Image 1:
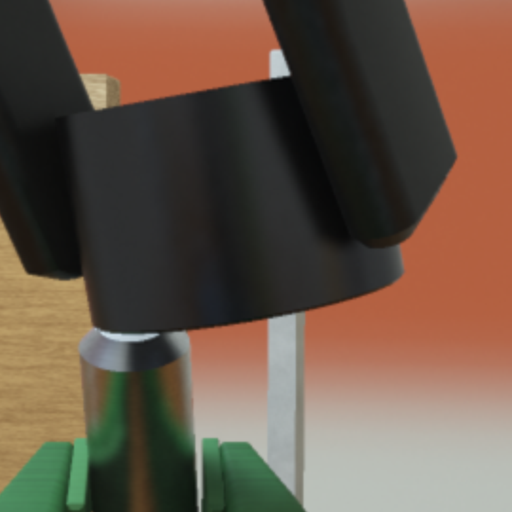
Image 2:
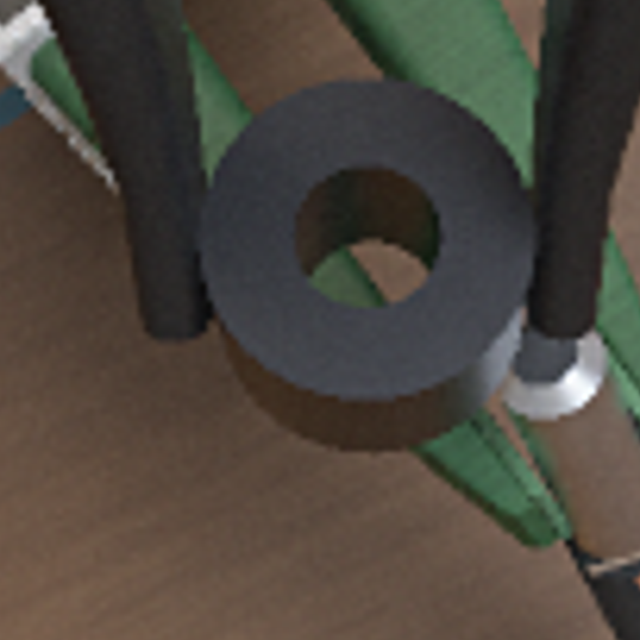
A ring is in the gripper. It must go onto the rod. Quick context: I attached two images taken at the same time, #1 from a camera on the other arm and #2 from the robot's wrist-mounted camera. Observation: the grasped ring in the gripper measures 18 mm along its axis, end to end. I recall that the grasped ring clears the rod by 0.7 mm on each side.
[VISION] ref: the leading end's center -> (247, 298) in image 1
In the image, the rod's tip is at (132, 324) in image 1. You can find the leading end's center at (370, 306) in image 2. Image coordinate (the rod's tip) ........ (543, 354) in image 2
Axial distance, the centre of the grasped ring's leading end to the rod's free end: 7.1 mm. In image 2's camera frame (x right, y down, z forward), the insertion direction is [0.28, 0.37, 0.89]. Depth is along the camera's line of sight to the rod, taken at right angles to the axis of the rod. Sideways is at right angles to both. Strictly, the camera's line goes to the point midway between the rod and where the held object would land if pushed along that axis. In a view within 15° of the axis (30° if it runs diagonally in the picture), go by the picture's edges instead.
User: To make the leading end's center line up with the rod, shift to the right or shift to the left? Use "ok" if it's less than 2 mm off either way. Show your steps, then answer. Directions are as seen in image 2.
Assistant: Leading end at (370, 306), rod at (543, 354)
Gap along the axis ≈ 7.1 mm
Pushed straight on, it lands at (394, 345)
Its miss has a component of 127.3 px to the left
Scale that way ≈ 11.15 px/mm
Offset = 127.3 / 11.15 = 11.4 mm
Final answer: right

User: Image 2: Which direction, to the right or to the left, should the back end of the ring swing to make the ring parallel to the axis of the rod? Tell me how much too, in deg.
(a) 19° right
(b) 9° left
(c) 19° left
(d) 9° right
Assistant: b

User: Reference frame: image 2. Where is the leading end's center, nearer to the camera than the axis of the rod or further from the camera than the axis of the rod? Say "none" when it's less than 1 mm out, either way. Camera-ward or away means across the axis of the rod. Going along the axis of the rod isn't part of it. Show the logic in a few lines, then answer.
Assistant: Image 2: leading end at (370, 306), rod at (543, 354)
Image 1: leading end at (247, 298), rod at (132, 324)
Let g be the gap along the axis, d the offset away from image 2's camera, and s the offset to the right in image 2
s ≈ -11.4 mm
In image 2 it looks 10.4 mm out along the axis: 0.52 g + 0.85 d + 0.05 s = 10.4
In image 1 it looks 1.5 mm out along the axis: 0.88 g - 0.46 d + 0.08 s = 1.5
Solving: g = 7.2 mm, d = 8.5 mm
Final answer: further

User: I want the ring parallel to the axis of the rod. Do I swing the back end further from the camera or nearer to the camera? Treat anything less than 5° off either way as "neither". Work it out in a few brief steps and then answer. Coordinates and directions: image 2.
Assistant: Leading end at (370, 306)
10 mm back along its center line: (368, 268)
If it were straight, that would be at (335, 246)
The difference has a component of 30.9 px nearer to the camera
At about 9.77 px/mm, that's 30.9 / 9.77 = 3.2 mm
Its back end leans asin(3.2 / 10) = 19° that way, so its leading end points further from the camera
Final answer: further

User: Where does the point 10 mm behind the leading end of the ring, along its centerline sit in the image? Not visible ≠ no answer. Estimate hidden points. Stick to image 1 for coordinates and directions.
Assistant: (227, 183)

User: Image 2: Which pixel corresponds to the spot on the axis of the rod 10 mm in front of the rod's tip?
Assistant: (517, 298)

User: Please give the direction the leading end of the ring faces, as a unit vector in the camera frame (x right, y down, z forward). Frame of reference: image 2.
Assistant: [0.00, 0.16, 0.99]

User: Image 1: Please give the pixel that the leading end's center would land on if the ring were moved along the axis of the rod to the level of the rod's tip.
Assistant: (250, 372)

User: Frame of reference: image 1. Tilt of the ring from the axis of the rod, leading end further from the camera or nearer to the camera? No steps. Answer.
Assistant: nearer
